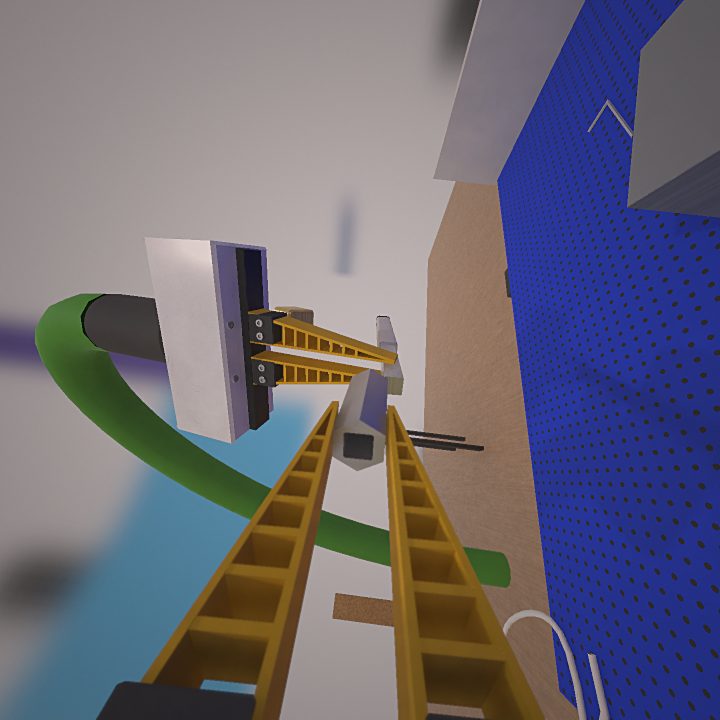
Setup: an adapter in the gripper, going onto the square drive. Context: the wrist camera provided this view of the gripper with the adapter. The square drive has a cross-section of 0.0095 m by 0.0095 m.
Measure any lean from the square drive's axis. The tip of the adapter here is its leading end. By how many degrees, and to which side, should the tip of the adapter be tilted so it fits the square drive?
4° to the left

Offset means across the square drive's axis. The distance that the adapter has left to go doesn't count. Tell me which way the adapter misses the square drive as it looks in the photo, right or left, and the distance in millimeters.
Left, 11.6 millimeters

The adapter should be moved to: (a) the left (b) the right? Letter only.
b

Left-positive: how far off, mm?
11.6 mm
